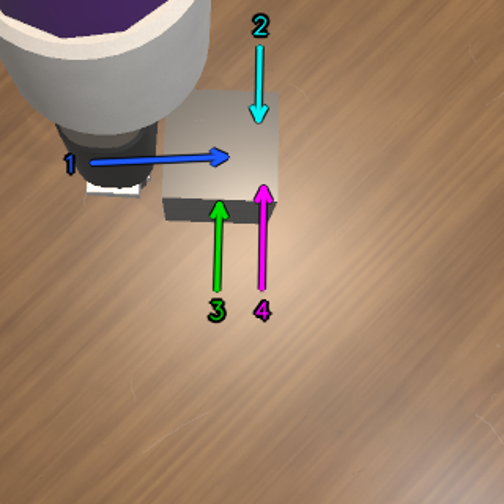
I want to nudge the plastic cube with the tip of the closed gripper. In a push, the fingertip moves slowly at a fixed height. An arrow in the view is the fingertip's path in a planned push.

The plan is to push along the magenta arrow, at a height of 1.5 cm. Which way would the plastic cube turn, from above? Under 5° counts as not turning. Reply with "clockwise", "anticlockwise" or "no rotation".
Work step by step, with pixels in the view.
The push goes from (261, 288) to (263, 187).
In the view, it goes mostly up.
The center of mass is at (219, 159). Projected to the push's height, it's at (218, 166).
The push's line passes right of the center of mass.
Pushing up, right of the center of mass, turns it counterclockwise.
Answer: anticlockwise
